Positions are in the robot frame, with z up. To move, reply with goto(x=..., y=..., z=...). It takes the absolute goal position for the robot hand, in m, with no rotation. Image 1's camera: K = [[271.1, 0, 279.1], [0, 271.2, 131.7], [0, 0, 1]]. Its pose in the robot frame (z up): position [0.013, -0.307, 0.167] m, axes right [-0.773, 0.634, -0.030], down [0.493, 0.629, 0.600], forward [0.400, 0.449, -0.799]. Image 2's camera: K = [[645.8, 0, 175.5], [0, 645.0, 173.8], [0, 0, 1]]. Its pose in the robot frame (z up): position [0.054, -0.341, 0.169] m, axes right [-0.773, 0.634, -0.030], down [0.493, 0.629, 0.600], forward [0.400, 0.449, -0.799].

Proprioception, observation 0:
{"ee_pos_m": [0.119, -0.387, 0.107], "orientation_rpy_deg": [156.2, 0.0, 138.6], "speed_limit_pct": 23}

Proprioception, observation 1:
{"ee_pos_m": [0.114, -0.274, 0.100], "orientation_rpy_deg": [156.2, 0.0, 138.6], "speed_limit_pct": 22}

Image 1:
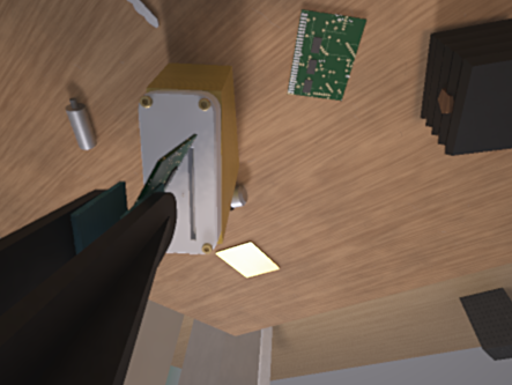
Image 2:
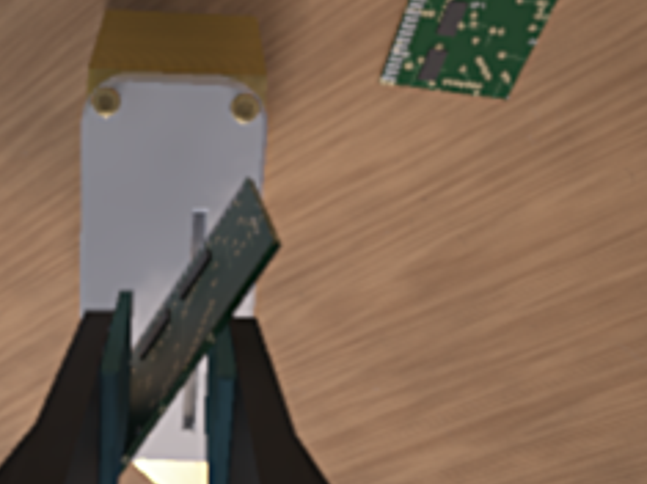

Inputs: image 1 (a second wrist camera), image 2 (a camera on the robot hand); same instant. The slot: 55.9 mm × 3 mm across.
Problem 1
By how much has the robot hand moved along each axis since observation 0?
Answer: [-0.005, 0.113, -0.007]
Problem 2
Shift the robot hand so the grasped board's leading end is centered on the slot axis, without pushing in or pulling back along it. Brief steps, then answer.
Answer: Now at [0.114, -0.274, 0.100]
Move by [0.006, 0.014, 0.007]
x: 0.114 + 0.006 = 0.120
y: -0.274 + 0.014 = -0.260
z: 0.100 + 0.007 = 0.107
=> goto(x=0.120, y=-0.260, z=0.107)
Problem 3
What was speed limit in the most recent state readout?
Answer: 22%
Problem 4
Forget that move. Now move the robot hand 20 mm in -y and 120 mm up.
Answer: goto(x=0.114, y=-0.294, z=0.220)
